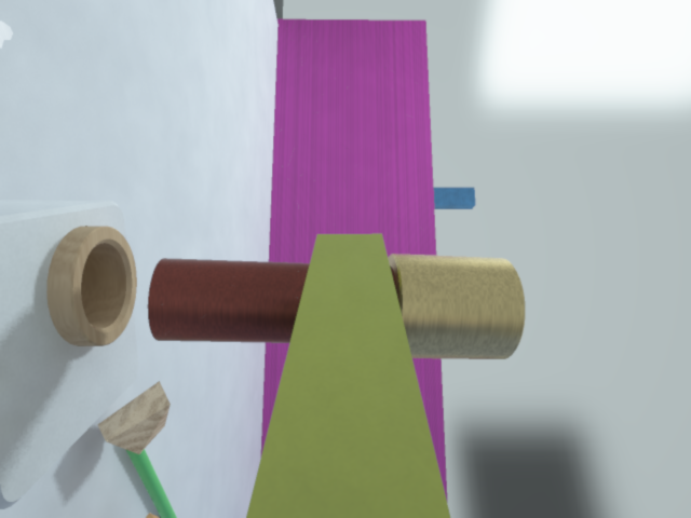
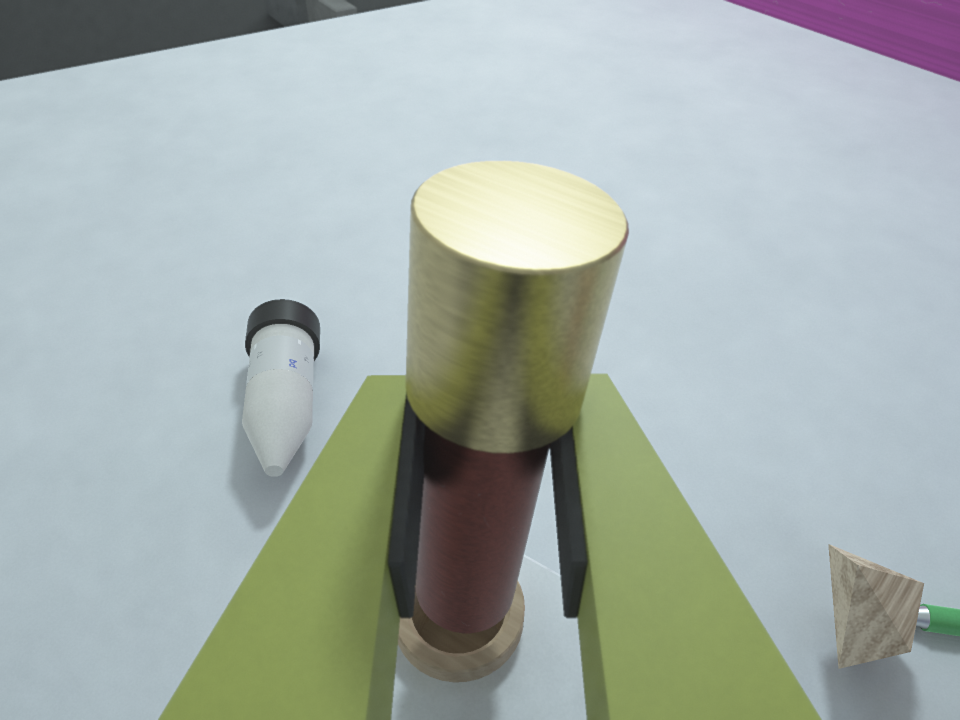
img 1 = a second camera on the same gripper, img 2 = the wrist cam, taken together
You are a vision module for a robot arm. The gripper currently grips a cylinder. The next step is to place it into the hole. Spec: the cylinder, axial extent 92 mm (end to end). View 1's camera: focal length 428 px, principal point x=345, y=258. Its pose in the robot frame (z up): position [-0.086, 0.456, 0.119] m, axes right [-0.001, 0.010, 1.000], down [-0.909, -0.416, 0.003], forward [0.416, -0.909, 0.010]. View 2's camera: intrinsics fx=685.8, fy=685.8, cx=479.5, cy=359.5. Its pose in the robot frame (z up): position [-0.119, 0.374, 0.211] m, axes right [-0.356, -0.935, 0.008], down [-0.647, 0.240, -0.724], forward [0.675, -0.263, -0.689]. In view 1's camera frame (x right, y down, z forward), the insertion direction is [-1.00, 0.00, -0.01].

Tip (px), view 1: x=162, y=299
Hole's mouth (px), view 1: x=109, y=285
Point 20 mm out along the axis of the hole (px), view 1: x=185, y=285
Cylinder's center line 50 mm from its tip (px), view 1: x=353, y=304
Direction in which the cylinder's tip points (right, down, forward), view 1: [-0.99, -0.04, -0.10]
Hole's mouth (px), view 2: x=458, y=604
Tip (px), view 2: x=465, y=585
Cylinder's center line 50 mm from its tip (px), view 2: x=488, y=429
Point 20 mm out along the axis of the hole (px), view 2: x=457, y=559
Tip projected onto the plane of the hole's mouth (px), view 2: x=465, y=616
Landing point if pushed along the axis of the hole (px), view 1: x=107, y=299
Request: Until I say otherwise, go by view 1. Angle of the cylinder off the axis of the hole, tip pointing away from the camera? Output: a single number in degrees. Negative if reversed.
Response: -5
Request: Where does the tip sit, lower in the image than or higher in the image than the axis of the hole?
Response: Lower
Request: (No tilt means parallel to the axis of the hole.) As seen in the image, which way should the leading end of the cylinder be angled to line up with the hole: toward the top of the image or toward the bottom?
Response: bottom
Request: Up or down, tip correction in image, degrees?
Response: Down 2°
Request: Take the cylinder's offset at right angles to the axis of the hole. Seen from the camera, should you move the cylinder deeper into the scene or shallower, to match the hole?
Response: Deeper
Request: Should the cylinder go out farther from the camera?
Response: Yes
